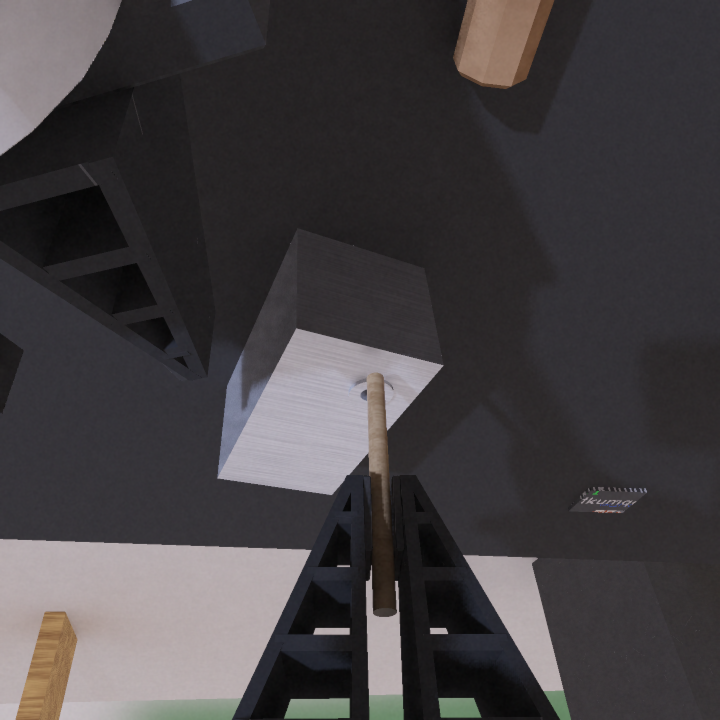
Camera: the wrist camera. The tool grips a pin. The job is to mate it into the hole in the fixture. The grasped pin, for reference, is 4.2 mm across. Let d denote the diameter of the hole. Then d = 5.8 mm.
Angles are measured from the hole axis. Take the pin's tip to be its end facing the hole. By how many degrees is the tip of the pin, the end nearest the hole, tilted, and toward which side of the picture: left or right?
3° to the right
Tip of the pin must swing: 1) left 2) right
1
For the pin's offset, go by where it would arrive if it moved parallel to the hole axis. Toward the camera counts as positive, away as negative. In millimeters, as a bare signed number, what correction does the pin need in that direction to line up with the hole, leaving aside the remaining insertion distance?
-13
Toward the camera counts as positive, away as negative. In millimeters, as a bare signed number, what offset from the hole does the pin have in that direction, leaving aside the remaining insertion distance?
13
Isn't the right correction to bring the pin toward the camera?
No
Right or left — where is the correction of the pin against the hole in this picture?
Left
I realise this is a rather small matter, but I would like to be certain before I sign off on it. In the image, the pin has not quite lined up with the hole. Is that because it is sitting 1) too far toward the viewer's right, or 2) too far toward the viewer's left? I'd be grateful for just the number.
1
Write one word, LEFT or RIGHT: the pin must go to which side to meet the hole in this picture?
LEFT
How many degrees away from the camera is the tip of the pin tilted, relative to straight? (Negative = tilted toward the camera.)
5°
